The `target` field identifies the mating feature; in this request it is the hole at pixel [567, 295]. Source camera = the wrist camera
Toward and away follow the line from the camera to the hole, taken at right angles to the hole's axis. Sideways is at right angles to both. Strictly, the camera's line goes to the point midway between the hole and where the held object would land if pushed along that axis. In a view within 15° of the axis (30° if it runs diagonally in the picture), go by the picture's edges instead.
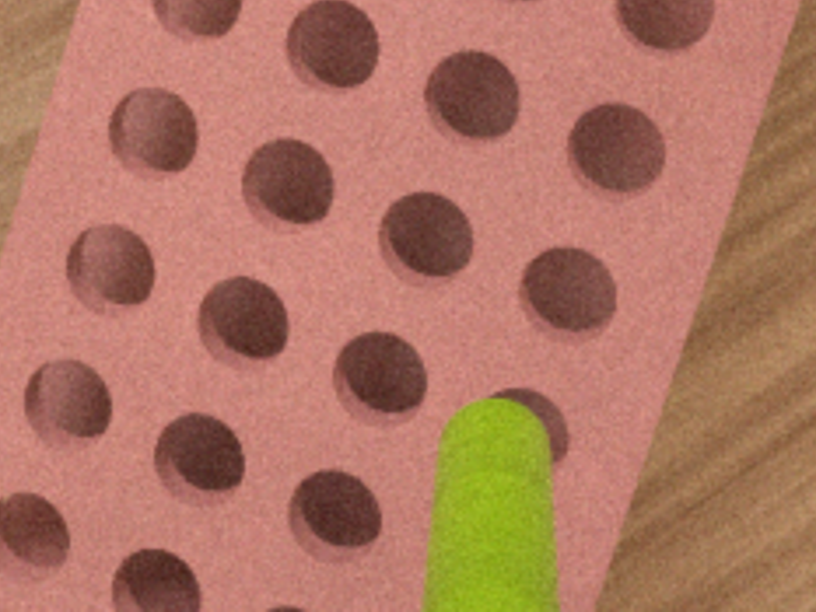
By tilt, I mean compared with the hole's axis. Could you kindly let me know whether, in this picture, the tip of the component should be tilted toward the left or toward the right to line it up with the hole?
The tip should be tilted toward the right.
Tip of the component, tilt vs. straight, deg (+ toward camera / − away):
-5°
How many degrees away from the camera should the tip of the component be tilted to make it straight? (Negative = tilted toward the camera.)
-5°
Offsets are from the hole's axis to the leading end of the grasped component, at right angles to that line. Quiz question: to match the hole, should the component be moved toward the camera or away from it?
Away from it
